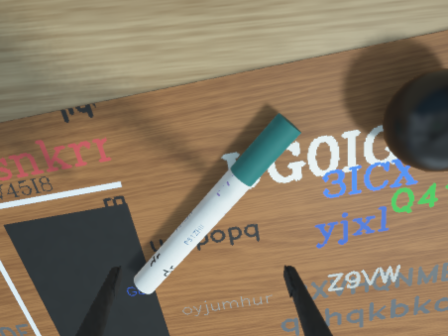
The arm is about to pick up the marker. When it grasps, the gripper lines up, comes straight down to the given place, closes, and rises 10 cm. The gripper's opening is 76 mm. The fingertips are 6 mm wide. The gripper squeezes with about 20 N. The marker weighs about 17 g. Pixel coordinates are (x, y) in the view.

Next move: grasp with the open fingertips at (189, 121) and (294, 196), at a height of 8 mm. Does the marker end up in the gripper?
Yes
